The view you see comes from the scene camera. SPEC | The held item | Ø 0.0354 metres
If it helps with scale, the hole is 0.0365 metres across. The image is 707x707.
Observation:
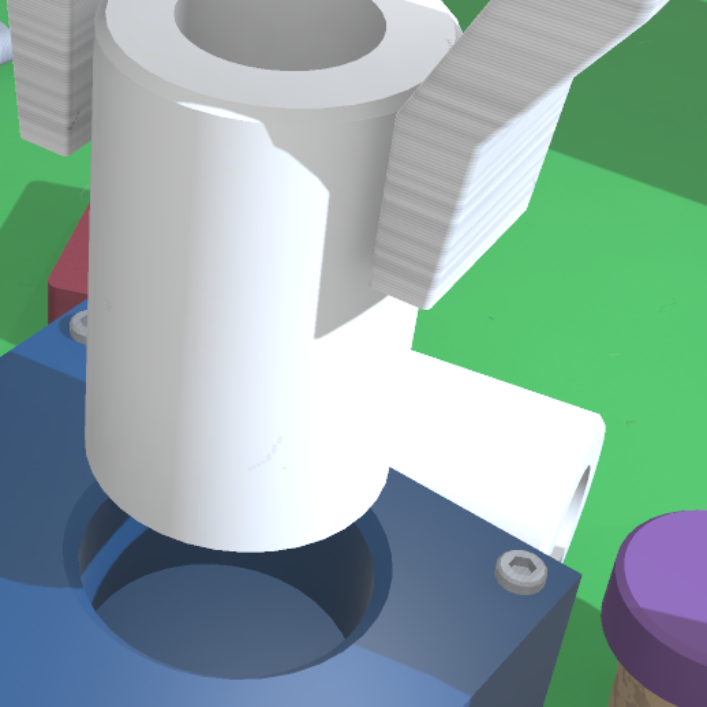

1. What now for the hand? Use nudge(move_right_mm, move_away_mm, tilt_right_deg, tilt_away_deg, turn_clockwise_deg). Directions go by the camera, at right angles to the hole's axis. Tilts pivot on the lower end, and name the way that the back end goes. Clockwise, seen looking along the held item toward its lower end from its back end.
nudge(0.1, 0.0, 0, 0, 0)
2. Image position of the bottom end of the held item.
[237, 441]
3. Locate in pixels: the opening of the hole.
[227, 550]
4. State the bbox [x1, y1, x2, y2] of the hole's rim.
[79, 450, 375, 665]
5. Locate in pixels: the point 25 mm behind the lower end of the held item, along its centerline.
[254, 268]
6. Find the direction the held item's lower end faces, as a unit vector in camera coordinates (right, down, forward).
[-0.03, 0.77, 0.64]
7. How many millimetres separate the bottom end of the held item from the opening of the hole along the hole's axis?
18 mm
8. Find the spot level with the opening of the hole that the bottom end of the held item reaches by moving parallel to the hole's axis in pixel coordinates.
[226, 550]
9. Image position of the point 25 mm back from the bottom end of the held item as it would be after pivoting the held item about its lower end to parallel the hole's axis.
[254, 268]
